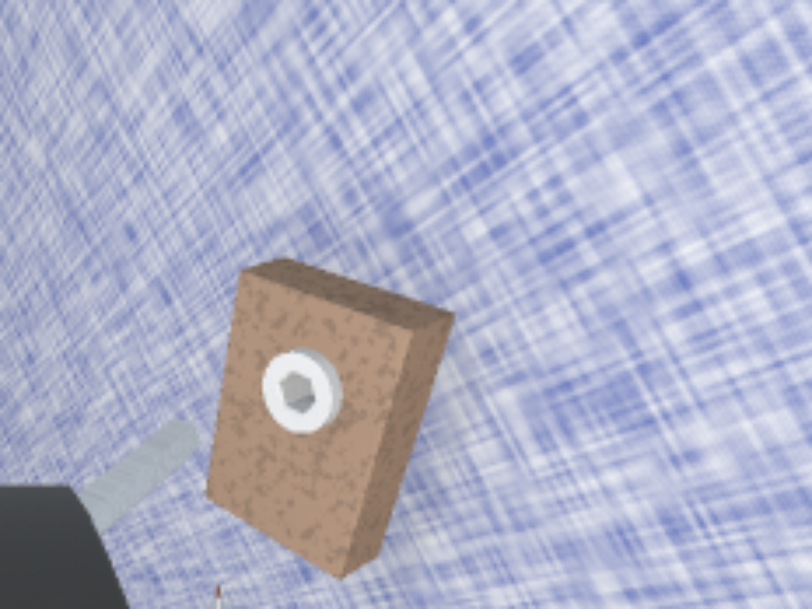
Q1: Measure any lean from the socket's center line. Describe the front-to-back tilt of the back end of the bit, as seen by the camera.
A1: Leaning toward the camera
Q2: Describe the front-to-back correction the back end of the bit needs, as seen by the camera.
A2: Leaning away from the camera
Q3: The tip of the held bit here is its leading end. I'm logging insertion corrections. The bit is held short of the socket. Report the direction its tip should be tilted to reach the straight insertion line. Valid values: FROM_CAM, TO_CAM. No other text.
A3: TO_CAM
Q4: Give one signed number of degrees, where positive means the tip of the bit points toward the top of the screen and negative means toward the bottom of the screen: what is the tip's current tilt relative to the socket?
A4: 9
